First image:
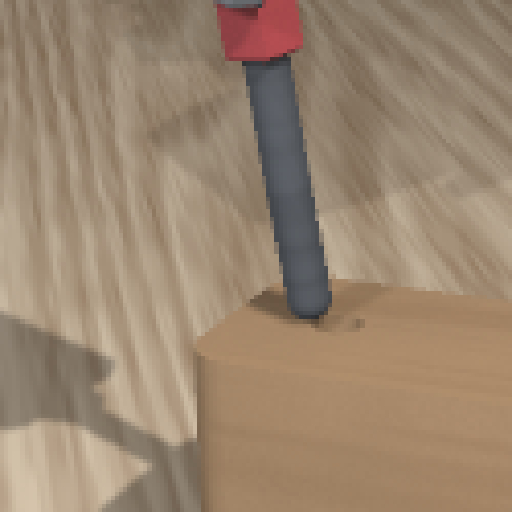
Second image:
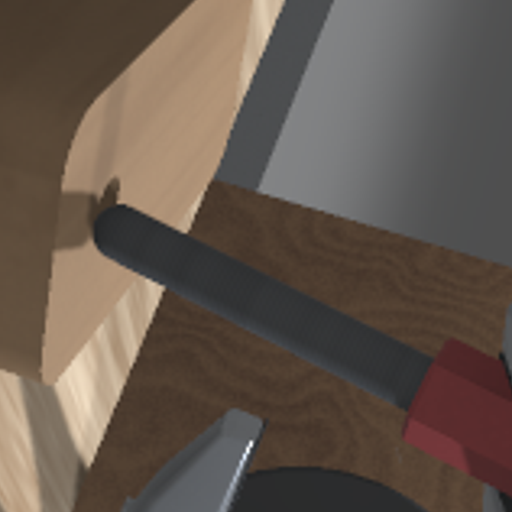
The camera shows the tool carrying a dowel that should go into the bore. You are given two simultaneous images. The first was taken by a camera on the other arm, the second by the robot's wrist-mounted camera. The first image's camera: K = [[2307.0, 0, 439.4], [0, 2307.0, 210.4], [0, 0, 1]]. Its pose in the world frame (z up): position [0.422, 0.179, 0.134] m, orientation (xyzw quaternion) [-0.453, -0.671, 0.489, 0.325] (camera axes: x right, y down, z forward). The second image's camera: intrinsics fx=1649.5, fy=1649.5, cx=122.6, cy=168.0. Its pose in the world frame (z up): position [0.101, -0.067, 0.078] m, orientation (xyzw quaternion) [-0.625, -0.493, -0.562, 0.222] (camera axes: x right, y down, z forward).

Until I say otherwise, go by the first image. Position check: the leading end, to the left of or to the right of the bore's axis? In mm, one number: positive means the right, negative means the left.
-3
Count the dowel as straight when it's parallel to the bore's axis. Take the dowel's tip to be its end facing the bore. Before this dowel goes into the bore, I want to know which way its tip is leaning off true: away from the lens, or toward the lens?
Away from the lens
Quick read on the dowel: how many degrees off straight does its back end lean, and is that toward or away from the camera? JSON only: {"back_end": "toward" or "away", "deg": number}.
{"back_end": "toward", "deg": 5}
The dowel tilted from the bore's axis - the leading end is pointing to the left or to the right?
Right
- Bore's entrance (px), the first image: (338, 324)
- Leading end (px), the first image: (312, 318)
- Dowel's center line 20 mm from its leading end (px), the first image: (285, 168)
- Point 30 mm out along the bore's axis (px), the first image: (333, 85)
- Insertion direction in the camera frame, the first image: [0.01, 0.95, 0.31]
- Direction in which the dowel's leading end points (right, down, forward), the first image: [0.14, 0.91, 0.39]
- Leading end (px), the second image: (96, 220)
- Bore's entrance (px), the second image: (107, 205)
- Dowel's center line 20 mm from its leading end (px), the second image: (278, 312)
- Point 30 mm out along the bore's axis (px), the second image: (398, 294)
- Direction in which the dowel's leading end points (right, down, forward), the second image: [-0.86, -0.43, 0.27]
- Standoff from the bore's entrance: 0 mm
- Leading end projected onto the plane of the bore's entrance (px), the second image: (94, 220)
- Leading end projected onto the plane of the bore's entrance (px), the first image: (312, 320)
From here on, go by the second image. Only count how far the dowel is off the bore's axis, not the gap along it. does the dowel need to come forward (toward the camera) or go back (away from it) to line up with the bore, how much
back, 3 mm
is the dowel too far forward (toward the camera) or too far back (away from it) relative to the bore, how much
too far forward, 3 mm
